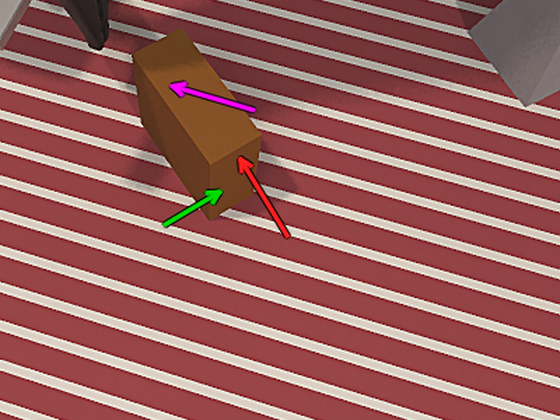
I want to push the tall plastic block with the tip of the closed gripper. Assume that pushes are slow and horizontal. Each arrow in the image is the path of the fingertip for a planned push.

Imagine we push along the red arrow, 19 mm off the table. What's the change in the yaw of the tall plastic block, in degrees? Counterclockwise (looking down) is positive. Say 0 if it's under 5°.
14
